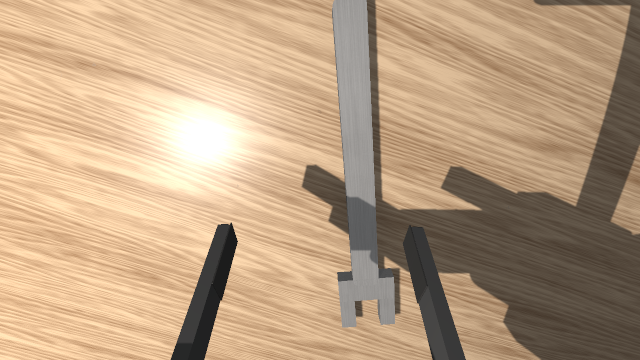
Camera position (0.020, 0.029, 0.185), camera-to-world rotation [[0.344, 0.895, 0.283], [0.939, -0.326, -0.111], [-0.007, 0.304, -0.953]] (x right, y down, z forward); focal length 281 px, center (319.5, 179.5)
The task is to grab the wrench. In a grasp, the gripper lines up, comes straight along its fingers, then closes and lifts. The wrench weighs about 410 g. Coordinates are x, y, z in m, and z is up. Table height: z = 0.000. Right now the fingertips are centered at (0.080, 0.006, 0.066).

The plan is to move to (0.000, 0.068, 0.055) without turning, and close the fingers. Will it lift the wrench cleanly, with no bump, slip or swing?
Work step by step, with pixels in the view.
Open fingertips: (294, 5) and (494, 7)
Their height above the table: 0.055 m
Way in: clear.
Between the pads: nothing. They close 0.045 m short of it.
Answer: No

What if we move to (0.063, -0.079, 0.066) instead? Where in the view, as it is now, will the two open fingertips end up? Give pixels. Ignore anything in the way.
(62, 254) and (227, 257)

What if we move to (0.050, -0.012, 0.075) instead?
(157, 194) and (351, 197)

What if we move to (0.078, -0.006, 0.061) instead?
(213, 231) and (377, 233)

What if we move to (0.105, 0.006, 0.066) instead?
(256, 273) and (418, 275)
